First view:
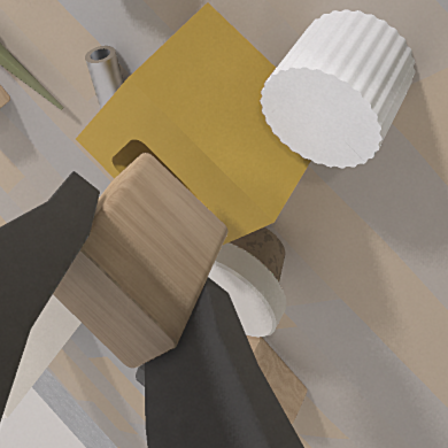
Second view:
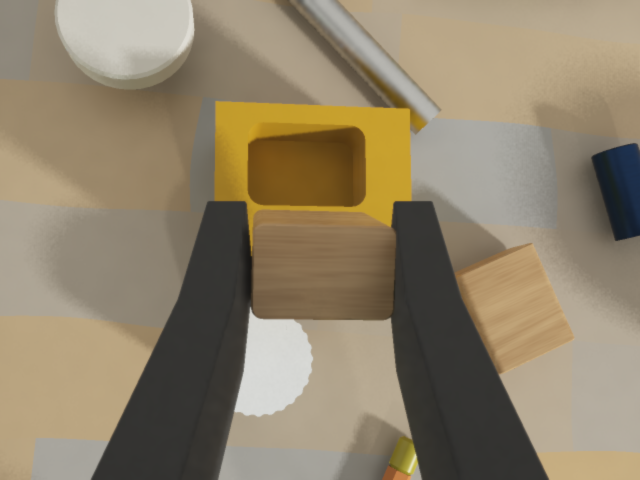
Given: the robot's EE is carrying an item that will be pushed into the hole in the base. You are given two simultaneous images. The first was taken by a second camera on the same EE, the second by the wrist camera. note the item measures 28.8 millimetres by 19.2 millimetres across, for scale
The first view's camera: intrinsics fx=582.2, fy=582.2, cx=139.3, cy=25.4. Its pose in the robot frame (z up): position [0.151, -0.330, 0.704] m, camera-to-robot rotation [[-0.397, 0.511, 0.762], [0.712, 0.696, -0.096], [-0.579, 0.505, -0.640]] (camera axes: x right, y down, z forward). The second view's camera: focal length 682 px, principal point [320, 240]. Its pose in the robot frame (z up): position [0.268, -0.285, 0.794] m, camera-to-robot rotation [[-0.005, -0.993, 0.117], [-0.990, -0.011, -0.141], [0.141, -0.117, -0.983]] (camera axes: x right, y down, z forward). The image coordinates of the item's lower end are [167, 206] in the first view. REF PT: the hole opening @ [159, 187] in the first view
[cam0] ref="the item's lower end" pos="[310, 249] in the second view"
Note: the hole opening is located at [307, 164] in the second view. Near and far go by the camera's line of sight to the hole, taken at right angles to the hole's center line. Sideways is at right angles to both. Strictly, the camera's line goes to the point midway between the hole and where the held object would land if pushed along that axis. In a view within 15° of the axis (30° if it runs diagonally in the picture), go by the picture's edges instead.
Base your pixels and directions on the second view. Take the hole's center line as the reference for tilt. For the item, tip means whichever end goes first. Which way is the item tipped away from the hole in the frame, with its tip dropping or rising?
rising
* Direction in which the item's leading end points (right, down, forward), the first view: [0.43, -0.40, 0.81]
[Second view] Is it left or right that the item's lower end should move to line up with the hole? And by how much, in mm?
1.2 mm right
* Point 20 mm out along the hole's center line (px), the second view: [317, 146]
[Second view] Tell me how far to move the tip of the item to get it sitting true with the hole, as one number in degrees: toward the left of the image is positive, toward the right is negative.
2°
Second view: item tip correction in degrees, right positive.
-2
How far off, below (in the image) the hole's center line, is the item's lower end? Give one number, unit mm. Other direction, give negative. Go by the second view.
25.3
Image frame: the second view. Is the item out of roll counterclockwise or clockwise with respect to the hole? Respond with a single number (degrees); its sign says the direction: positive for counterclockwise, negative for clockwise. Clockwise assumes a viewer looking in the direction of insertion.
-1
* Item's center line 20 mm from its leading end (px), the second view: [318, 262]
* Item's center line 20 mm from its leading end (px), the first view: [133, 262]
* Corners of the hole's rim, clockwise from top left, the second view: [248, 121], [365, 125], [366, 207], [247, 204]
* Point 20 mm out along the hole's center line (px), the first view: [120, 234]
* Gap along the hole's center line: 16.9 mm
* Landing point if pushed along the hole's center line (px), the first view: [201, 162]
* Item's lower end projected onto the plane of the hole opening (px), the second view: [302, 255]
